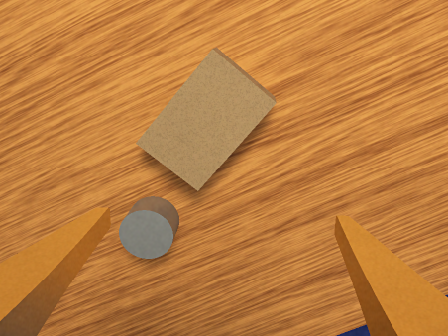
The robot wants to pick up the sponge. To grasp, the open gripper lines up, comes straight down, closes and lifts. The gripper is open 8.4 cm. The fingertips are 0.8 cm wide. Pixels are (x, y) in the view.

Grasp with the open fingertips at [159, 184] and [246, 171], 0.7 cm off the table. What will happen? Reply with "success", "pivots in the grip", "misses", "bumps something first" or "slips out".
slips out
